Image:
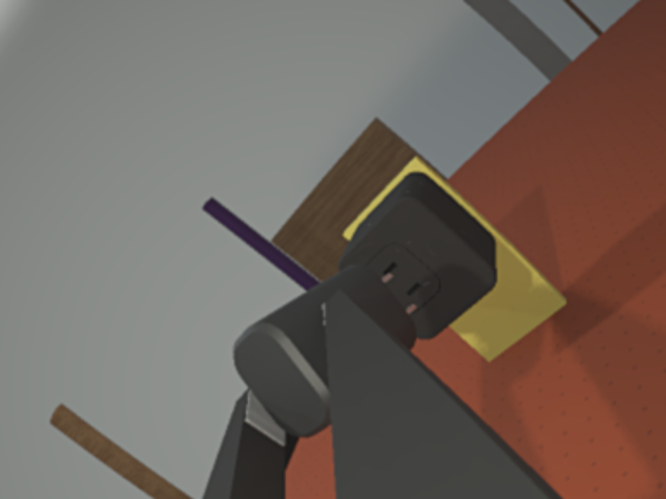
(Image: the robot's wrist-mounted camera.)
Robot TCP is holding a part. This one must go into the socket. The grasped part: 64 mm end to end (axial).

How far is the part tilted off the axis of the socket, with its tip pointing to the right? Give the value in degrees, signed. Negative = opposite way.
20
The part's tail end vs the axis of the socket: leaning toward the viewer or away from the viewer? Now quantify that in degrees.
0°
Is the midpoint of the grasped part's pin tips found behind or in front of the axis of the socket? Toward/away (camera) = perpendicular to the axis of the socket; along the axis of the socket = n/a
In front
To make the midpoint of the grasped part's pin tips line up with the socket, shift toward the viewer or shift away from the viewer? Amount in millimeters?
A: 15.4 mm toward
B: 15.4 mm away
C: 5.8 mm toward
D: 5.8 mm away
B
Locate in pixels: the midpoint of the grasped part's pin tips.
(397, 294)
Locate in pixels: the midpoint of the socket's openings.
(401, 279)
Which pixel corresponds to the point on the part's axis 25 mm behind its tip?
(358, 324)
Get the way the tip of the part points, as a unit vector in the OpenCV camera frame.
[0.56, -0.47, 0.68]
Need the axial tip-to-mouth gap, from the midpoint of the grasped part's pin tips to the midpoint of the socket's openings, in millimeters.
39.2
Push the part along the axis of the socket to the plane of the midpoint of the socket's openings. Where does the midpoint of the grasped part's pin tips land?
(411, 246)
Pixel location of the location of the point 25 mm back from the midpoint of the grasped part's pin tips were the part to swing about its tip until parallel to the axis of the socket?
(385, 335)
